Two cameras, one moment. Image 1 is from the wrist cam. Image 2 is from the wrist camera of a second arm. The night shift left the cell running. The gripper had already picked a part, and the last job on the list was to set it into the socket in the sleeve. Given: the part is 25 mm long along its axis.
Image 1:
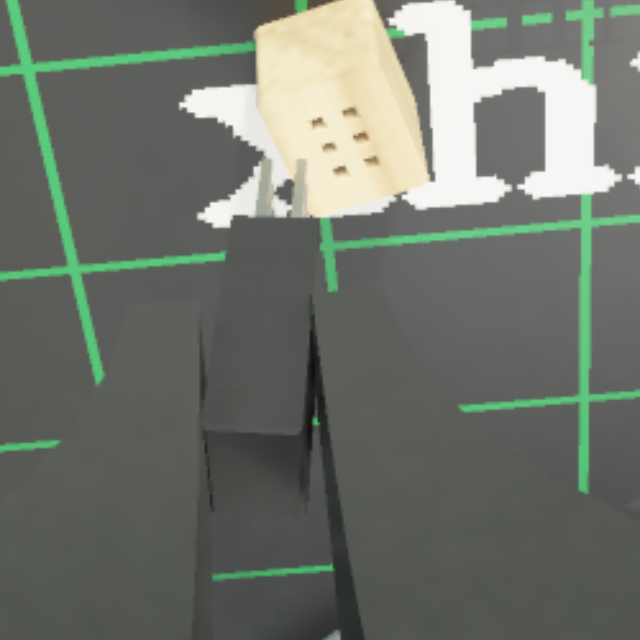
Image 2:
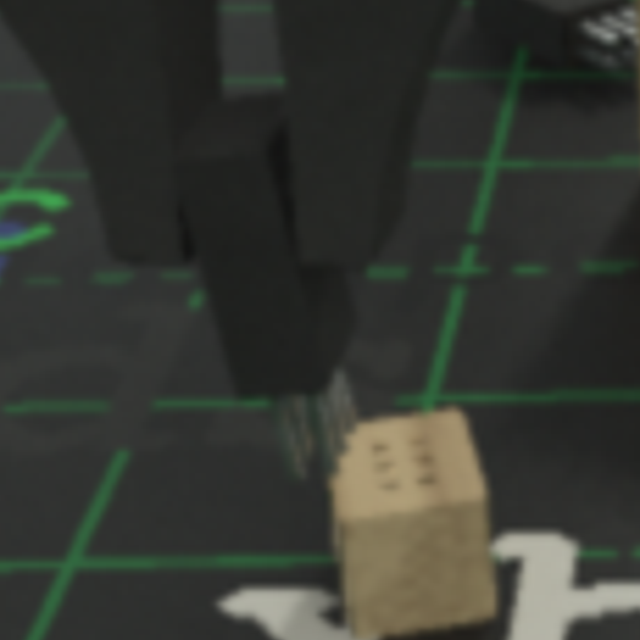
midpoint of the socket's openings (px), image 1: [344, 144]
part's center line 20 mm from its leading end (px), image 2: [251, 186]
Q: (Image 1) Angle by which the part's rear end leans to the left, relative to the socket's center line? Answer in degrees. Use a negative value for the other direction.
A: 7
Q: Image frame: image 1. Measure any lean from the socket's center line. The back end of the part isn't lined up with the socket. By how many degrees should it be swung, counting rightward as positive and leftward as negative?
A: +7°
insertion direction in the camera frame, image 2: [0.03, 0.91, 0.42]
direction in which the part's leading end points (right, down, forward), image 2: [0.15, 0.89, 0.44]
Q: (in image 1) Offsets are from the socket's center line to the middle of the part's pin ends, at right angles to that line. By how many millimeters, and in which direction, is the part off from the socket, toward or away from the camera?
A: 2.0 mm away from the camera
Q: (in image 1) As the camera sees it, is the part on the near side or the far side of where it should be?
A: the far side
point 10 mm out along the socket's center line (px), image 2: [388, 331]
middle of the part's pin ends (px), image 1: [285, 187]
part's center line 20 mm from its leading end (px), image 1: [261, 412]
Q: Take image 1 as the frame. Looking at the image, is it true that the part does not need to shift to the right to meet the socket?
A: No
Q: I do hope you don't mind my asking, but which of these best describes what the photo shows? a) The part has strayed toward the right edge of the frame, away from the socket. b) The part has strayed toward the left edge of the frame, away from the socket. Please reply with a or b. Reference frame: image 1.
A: b
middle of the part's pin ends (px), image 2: [324, 453]
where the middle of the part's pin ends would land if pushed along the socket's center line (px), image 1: [284, 169]
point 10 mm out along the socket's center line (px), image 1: [355, 240]
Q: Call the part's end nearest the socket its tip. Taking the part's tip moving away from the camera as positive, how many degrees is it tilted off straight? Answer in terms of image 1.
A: -2°
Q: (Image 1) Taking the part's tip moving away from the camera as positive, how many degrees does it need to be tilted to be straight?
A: 2°
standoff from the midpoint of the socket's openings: 2.0 mm
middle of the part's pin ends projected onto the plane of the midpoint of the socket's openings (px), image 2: [327, 479]
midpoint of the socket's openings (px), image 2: [401, 462]
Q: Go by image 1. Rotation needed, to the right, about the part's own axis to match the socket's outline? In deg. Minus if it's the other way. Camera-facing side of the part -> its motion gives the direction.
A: -19
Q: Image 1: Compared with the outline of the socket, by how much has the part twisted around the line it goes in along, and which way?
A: Clockwise, 19°.
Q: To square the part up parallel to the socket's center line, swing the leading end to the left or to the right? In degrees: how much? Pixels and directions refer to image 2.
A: left, 7°
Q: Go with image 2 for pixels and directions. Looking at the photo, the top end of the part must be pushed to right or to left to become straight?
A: right
